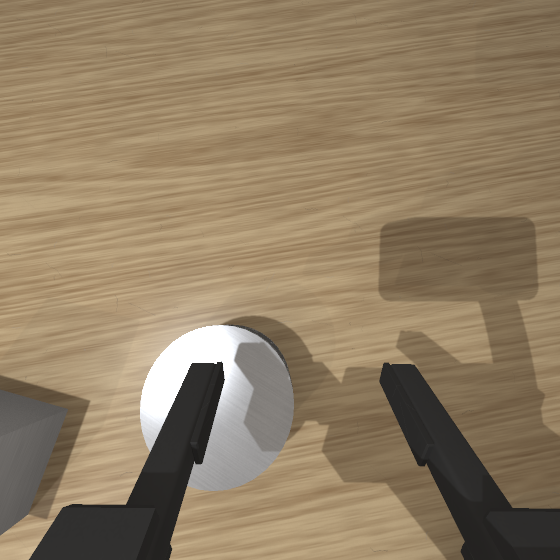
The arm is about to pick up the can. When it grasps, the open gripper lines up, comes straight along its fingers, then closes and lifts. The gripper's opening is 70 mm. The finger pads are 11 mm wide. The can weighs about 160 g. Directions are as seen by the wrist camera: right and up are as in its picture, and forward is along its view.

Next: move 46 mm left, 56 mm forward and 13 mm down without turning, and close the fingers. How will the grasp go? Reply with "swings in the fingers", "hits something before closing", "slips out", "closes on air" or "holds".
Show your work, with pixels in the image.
Open fingertips: (176, 358) and (279, 359)
Their height above the table: 7 mm
Way in: a finger hits the can at (279, 415).
Answer: hits something before closing

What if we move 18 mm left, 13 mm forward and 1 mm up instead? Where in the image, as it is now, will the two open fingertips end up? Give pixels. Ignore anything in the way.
(193, 359) and (333, 360)

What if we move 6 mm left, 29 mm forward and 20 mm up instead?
(225, 316) and (348, 316)

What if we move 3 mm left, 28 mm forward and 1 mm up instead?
(229, 349) and (354, 350)

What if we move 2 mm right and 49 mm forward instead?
(244, 341) and (351, 342)
